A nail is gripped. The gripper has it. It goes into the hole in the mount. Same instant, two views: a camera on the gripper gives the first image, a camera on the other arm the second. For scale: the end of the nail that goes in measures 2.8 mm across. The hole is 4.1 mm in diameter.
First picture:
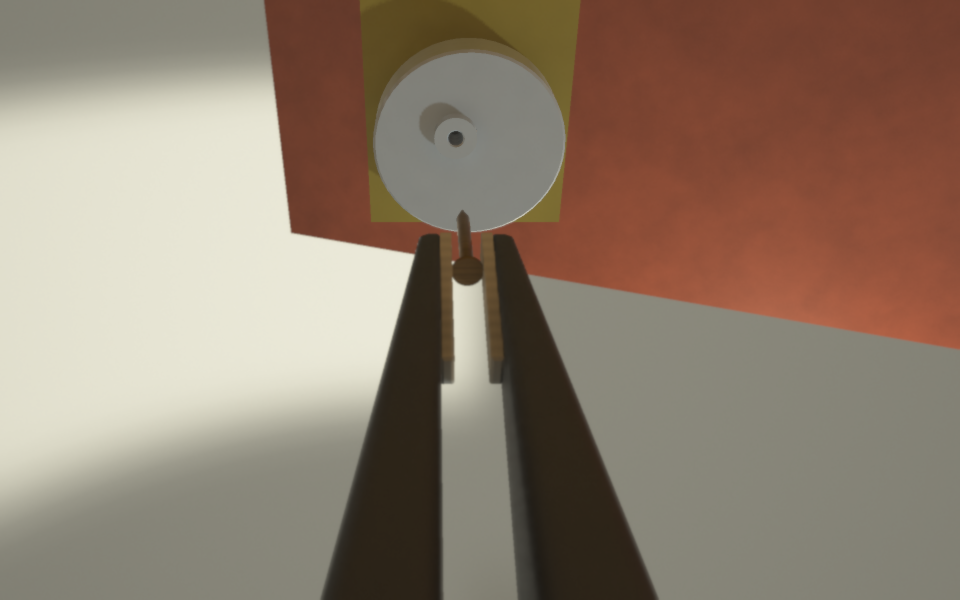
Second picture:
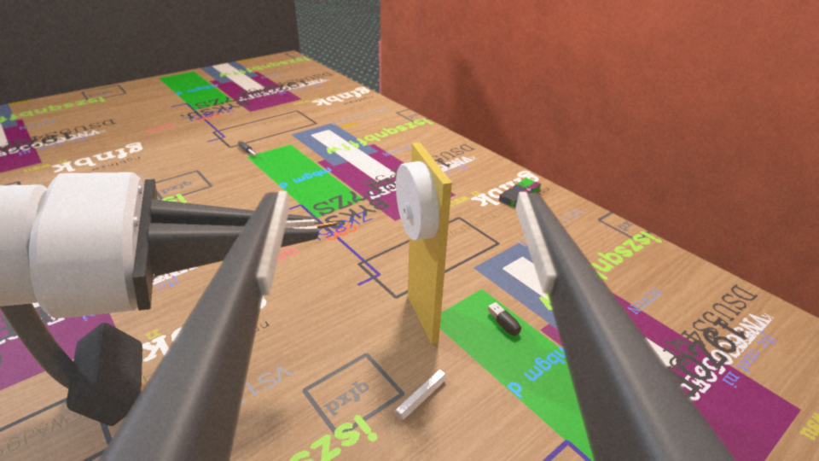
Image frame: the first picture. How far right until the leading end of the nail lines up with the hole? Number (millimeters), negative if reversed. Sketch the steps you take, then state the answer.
Tip at (462, 210), hole at (455, 138)
Gap along the axis ≈ 44.3 mm
Pushed straight in, it lands at (455, 137)
Its miss has a component of 0.2 px right
Scale that way ≈ 3.73 px/mm
Offset = 0.2 / 3.73 = 0.1 mm
=> -0.1
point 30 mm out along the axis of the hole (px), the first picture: (459, 185)
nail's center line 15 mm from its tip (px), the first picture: (465, 243)
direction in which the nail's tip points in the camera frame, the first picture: [-0.05, -0.53, 0.85]
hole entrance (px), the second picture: (404, 211)
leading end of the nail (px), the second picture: (340, 223)
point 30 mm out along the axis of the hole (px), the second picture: (361, 218)
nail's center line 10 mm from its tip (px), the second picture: (325, 225)
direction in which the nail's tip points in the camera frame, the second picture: [0.95, -0.17, 0.28]
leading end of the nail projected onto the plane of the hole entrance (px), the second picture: (404, 212)

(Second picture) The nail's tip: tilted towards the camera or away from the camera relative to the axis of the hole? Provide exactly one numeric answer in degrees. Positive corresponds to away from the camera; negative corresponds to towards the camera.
0

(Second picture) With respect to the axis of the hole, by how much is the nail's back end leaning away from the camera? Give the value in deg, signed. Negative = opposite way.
0
